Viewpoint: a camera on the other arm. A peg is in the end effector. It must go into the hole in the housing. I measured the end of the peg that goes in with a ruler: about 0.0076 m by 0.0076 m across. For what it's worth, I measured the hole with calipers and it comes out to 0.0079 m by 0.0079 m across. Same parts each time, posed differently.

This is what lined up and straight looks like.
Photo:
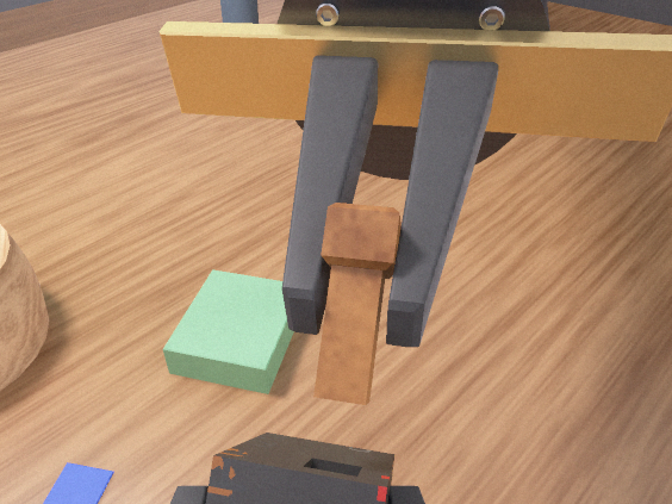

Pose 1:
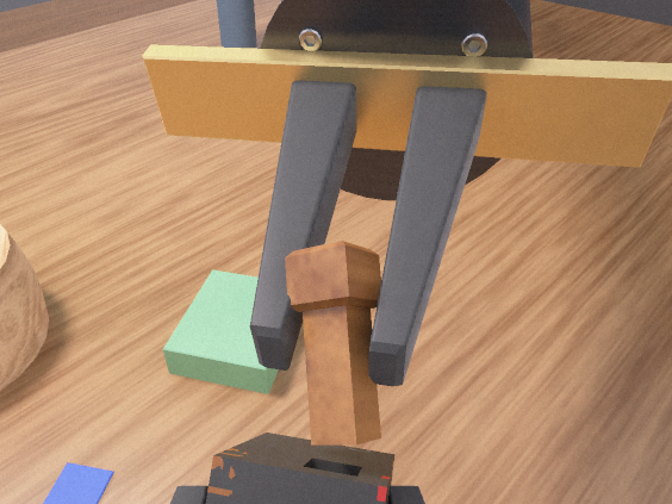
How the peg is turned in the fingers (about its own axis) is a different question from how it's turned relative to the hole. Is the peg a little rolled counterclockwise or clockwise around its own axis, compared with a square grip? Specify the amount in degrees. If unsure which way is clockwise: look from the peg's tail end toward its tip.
clockwise, 24°
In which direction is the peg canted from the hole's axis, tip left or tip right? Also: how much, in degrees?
right, 12°
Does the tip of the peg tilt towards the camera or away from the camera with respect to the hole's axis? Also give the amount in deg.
towards, 1°
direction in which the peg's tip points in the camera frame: [0.07, 0.99, -0.15]
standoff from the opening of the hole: 4.0 mm

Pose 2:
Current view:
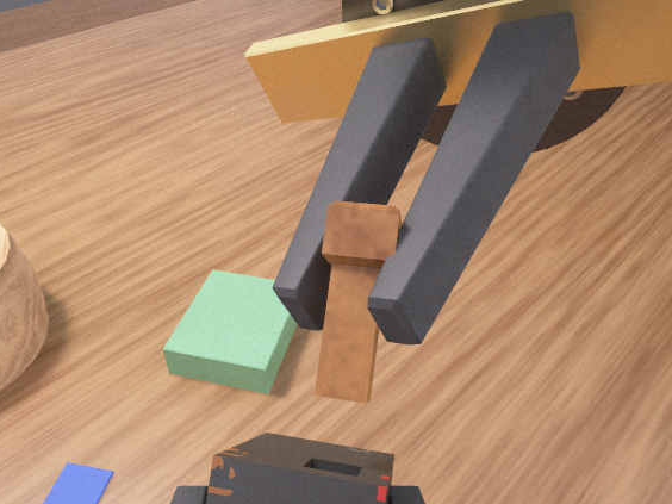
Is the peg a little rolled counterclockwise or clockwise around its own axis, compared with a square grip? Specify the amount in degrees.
counterclockwise, 24°
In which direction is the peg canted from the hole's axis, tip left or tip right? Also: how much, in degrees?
0°
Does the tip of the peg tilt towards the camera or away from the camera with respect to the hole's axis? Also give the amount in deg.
0°
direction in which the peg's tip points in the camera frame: [-0.14, 0.98, -0.11]
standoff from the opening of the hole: 10.1 mm

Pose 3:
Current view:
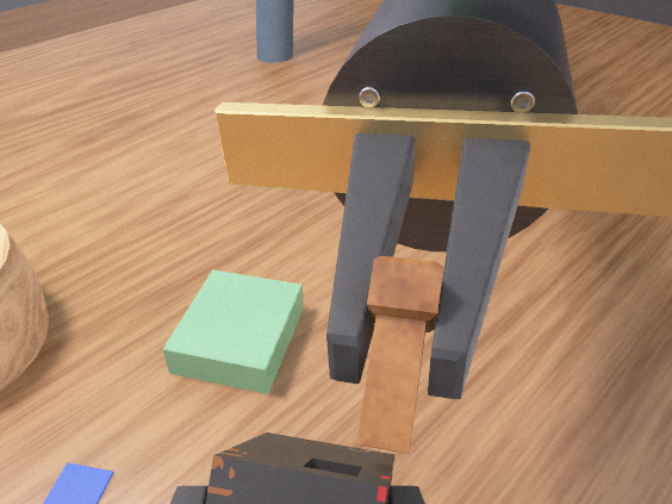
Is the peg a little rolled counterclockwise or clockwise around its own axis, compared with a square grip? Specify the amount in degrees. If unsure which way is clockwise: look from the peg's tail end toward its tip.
counterclockwise, 2°
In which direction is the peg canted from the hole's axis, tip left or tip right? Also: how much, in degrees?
left, 1°
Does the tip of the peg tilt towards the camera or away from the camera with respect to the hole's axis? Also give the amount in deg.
towards, 9°
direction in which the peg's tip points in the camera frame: [-0.18, 0.95, -0.26]
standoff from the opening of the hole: 3.4 mm
